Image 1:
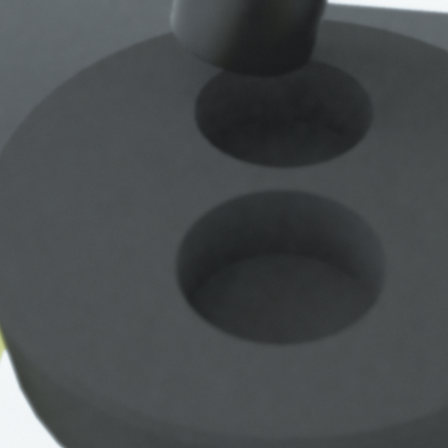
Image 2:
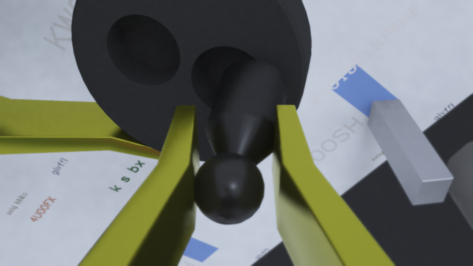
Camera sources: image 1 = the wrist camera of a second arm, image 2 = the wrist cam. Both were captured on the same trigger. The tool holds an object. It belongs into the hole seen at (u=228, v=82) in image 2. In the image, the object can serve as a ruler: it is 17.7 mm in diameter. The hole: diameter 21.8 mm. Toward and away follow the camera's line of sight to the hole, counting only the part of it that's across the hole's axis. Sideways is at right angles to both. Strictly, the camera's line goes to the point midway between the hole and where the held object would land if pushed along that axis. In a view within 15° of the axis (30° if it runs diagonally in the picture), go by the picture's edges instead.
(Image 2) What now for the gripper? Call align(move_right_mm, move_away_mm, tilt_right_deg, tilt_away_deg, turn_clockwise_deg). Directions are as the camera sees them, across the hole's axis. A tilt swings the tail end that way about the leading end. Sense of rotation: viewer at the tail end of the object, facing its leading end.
align(-6.7, 5.9, -6, -13, 0)
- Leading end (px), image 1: (241, 38)
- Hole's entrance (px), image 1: (283, 108)
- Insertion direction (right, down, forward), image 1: [-0.02, 0.68, 0.73]
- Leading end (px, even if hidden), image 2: (254, 84)
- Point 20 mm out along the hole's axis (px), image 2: (209, 121)
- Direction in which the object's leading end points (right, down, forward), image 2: [0.19, -0.76, 0.62]
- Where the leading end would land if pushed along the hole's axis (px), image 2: (258, 75)
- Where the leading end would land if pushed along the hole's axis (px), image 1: (242, 72)
